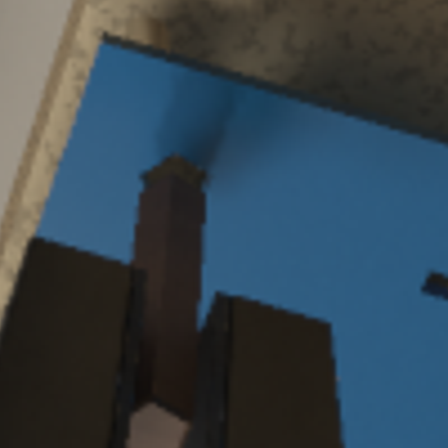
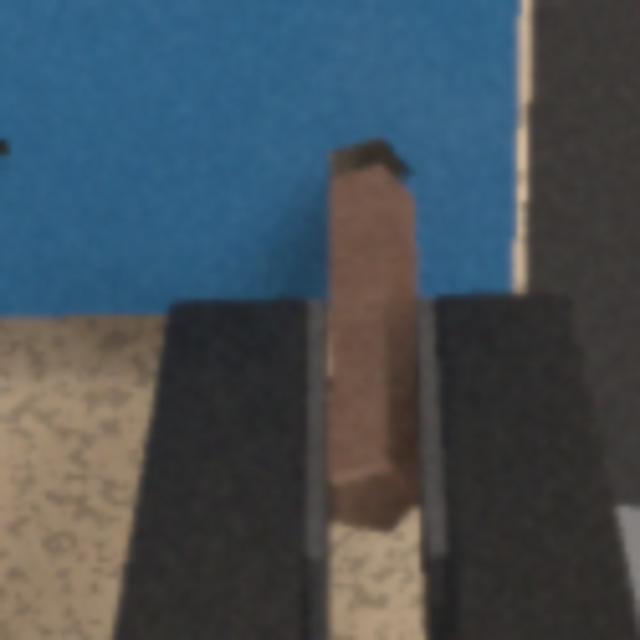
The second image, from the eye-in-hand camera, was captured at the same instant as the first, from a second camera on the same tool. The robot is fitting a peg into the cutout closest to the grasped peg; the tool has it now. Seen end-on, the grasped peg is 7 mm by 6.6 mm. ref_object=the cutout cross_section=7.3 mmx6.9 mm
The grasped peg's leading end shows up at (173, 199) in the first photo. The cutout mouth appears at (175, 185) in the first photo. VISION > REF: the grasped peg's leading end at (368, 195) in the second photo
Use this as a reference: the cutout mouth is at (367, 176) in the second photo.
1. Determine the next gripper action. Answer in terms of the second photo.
It's lined up and straight, so guide it straight in.
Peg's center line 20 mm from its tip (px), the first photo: (162, 324)
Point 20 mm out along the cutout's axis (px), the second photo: (368, 337)
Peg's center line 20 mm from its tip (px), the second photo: (370, 363)
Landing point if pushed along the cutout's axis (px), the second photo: (368, 176)
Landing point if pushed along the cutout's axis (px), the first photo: (174, 185)
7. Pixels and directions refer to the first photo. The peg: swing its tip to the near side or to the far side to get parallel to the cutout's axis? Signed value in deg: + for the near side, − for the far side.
1
